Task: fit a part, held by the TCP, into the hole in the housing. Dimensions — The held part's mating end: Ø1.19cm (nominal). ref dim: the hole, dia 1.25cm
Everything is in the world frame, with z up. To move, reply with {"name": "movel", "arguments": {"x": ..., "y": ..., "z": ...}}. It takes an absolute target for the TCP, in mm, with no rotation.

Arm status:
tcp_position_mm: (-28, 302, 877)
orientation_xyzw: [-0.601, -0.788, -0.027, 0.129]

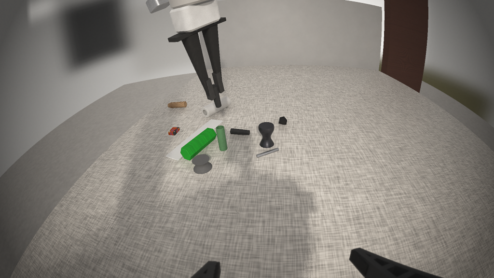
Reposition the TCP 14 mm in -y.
{"name": "movel", "arguments": {"x": -28, "y": 288, "z": 877}}
